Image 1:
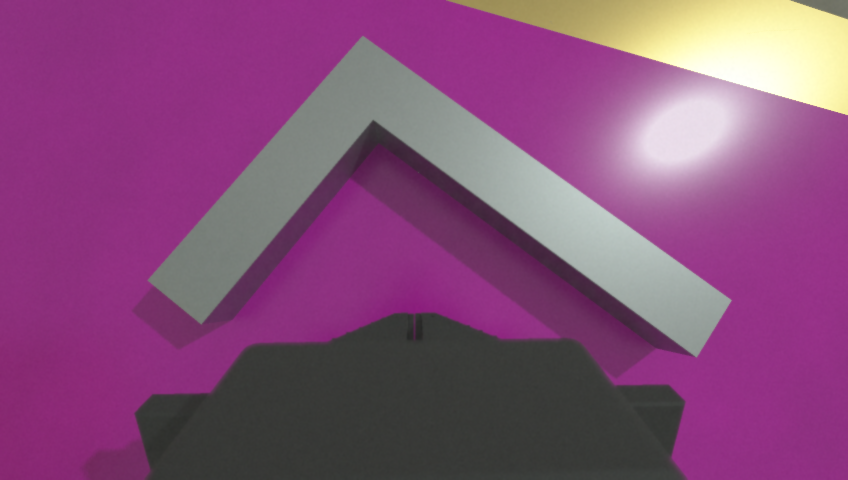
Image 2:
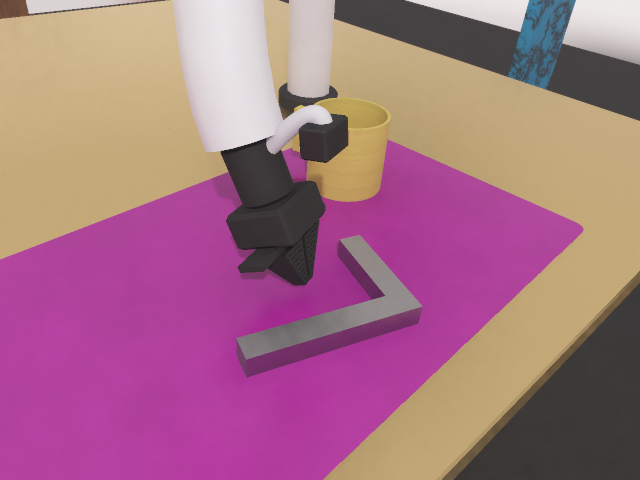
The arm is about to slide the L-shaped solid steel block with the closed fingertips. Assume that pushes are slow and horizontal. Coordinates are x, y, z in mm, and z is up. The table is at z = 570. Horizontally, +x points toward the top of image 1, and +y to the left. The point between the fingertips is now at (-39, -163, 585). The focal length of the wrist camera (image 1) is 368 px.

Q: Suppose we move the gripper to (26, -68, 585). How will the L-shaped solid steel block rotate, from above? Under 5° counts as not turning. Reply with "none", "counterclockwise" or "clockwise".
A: clockwise

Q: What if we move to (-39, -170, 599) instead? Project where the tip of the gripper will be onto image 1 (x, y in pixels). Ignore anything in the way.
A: (437, 334)
